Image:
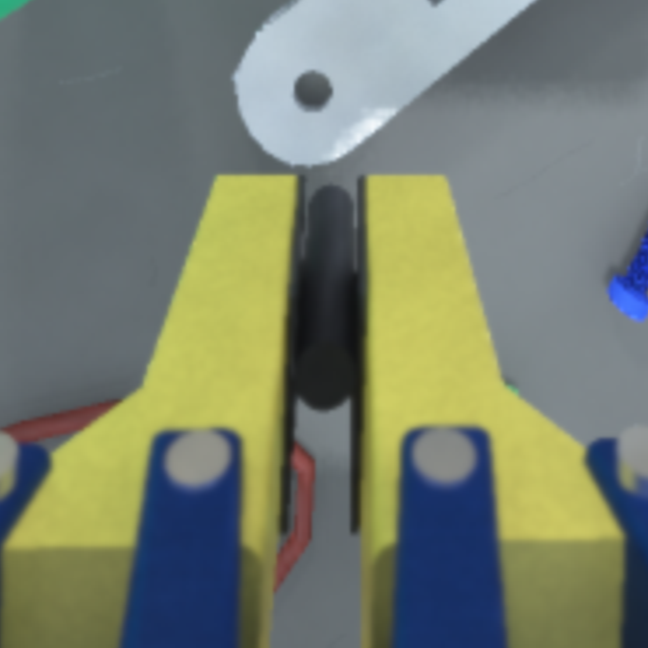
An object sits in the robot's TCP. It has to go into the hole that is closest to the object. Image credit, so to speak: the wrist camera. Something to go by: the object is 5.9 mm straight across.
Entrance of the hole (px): (312, 91)
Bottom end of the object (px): (330, 209)
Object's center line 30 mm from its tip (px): (326, 338)
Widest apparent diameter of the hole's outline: 42 px
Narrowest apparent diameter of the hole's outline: 39 px
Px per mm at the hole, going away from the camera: 5.9
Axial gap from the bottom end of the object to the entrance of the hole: 0.0517 m
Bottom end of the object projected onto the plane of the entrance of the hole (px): (348, 93)
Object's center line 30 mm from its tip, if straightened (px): (312, 330)
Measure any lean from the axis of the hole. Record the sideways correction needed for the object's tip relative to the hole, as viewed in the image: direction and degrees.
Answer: Right, 3°
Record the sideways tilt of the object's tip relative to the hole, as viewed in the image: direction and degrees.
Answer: Left, 3°
